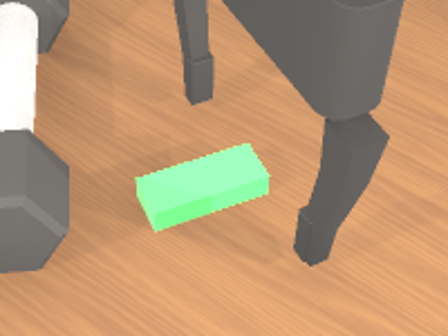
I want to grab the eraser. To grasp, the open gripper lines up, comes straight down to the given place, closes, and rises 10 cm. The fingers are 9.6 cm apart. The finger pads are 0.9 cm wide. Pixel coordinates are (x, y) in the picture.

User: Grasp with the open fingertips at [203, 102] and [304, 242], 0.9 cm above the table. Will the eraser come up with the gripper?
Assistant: Yes
